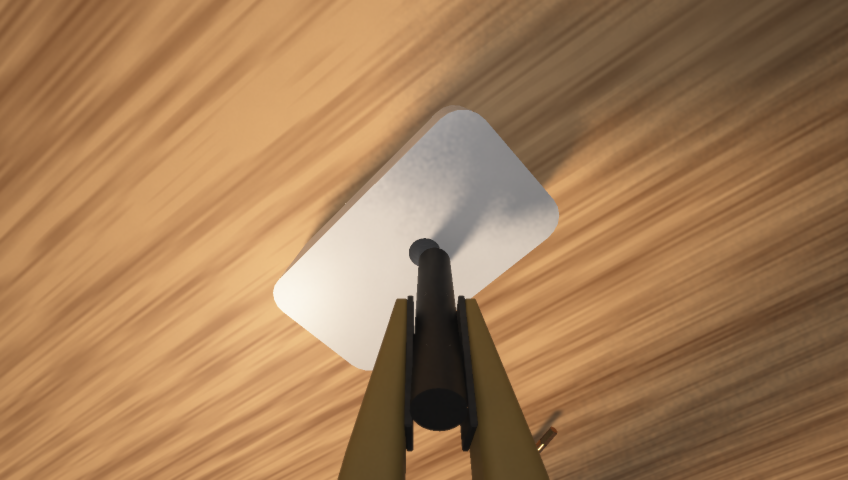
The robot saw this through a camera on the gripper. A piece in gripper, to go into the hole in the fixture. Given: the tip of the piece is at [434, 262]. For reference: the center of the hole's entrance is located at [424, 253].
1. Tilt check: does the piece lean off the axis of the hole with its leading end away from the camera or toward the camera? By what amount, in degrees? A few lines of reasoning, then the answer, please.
If it were straight, the piece would be seen about 26° from end-on
It's seen about 26° from end-on
Its back end leans 26 - 26 = 0°
=> 0 degrees
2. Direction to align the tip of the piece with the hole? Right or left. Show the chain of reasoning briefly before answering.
Leading end at [434, 262], hole at [424, 253]
Gap along the axis ≈ 3.3 mm
Pushed straight in, it lands at [434, 257]
Its miss has a component of 9.1 px right
Scale that way ≈ 2.9 px/mm
Offset = 9.1 / 2.9 = 3.1 mm
=> Left
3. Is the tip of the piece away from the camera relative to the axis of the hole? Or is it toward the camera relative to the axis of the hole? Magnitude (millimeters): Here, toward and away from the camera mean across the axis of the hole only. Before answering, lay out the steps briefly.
Leading end at [434, 262], hole at [424, 253]
Gap along the axis ≈ 3.3 mm
Pushed straight in, it lands at [434, 257]
Its miss has a component of 5.1 px away from the camera
Scale that way ≈ 2.63 px/mm
Offset = 5.1 / 2.63 = 1.9 mm
=> Away, 1.9 mm
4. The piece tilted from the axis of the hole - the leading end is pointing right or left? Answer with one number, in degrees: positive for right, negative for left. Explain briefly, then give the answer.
Leading end at [434, 262]
50 mm back along its center line: [437, 366]
If it were straight, that would be at [441, 364]
The difference has a component of 3.9 px left
At about 4.72 px/mm, that's 3.9 / 4.72 = 0.8 mm
Its back end leans asin(0.8 / 50) = 1° that way, so its leading end points right
=> 1
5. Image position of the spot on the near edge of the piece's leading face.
[433, 247]
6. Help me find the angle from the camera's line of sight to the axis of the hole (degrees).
24 degrees
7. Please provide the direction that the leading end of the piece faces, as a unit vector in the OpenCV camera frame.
[0.03, -0.39, 0.92]
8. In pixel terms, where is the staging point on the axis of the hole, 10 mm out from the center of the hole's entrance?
[424, 266]
